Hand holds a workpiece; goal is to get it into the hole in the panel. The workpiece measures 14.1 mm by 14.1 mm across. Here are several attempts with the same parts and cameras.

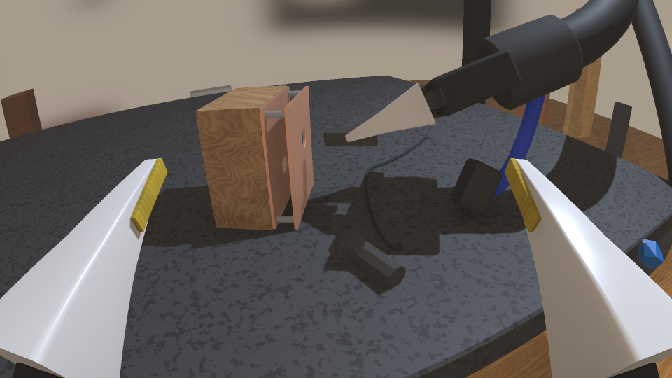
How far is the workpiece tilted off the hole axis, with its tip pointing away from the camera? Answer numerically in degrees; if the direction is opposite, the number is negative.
+5
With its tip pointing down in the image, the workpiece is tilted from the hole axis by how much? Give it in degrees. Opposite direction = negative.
0
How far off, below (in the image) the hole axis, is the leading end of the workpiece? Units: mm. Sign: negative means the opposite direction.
-1.7

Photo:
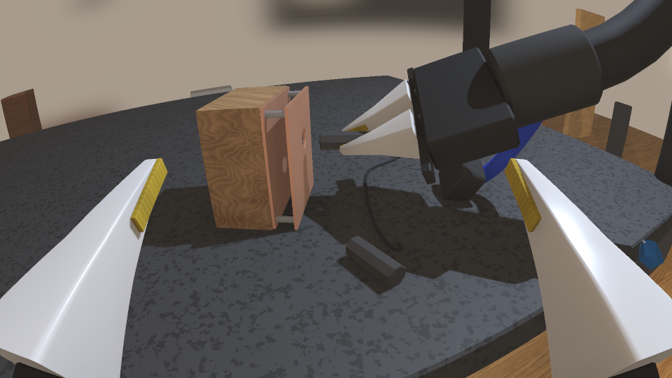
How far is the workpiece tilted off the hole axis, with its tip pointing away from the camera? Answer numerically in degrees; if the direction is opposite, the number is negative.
-6
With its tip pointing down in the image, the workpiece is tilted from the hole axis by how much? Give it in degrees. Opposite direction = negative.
+1
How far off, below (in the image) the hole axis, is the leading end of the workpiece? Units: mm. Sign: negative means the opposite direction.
+1.9

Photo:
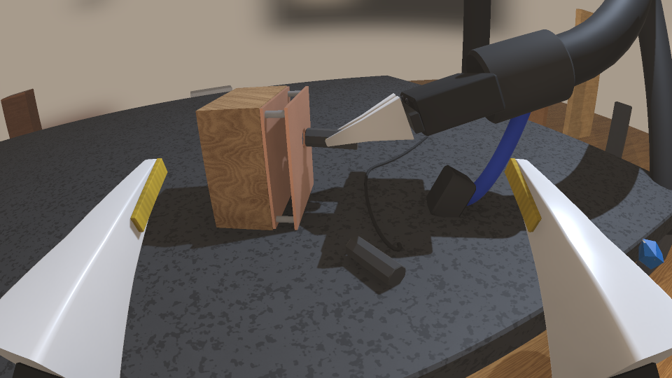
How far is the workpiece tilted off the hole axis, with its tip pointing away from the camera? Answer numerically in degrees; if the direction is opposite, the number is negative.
+2
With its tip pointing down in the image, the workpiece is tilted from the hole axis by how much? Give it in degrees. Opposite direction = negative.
-3
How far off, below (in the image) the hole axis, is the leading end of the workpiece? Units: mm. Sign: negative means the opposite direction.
-1.3

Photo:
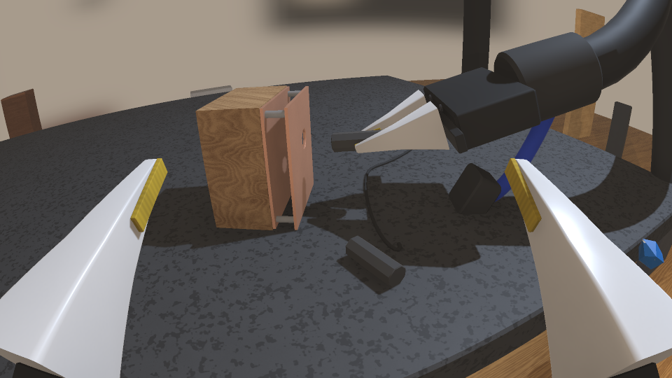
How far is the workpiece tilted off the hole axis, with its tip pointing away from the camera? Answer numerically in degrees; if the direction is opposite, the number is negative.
+7
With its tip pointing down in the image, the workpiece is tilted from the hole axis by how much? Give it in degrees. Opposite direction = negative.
+4
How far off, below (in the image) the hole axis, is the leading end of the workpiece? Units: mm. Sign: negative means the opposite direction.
+3.1

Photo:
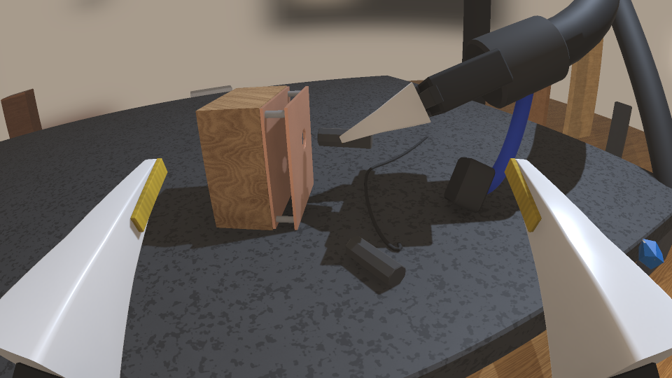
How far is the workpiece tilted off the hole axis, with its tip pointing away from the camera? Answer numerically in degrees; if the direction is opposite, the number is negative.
+8
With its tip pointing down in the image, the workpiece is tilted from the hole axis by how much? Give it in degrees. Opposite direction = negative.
-3
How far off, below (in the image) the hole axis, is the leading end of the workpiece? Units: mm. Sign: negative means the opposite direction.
-1.5

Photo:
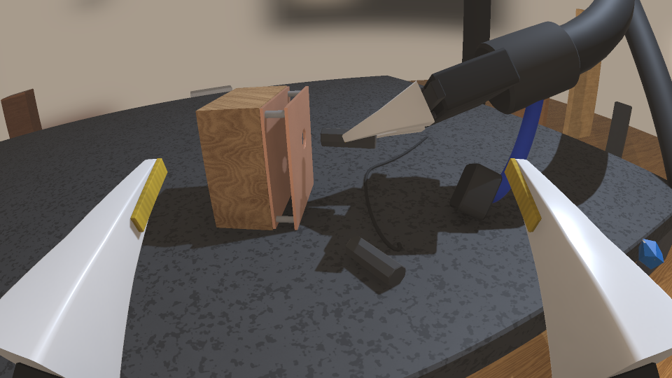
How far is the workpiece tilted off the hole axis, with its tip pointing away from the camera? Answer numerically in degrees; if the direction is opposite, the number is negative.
+7
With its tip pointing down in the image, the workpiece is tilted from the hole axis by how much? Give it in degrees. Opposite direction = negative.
-2
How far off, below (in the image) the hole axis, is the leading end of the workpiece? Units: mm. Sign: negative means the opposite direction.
-1.2

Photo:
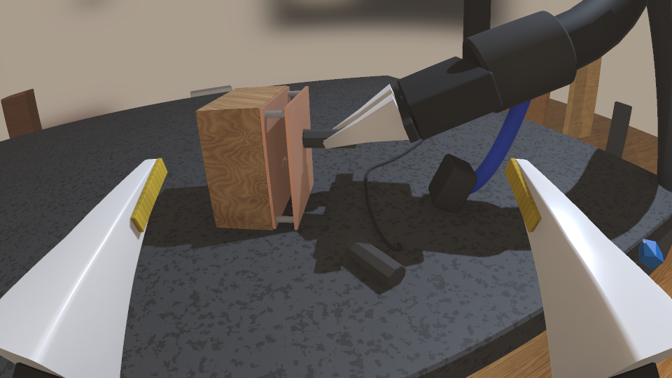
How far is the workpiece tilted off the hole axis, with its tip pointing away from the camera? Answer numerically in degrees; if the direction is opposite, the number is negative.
0
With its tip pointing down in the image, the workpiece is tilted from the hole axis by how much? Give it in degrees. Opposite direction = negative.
0
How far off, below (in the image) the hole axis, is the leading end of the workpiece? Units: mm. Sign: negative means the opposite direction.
0.0

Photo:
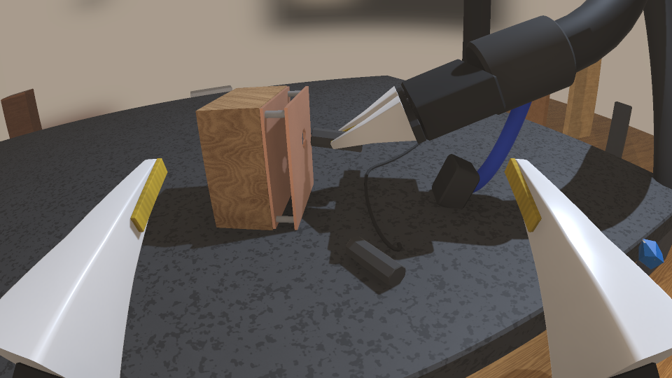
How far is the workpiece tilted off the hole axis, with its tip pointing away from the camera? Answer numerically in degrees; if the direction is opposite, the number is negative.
-2
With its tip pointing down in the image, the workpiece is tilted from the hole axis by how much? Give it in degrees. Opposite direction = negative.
-7
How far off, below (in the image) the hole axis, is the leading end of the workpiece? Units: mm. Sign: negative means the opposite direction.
-1.5
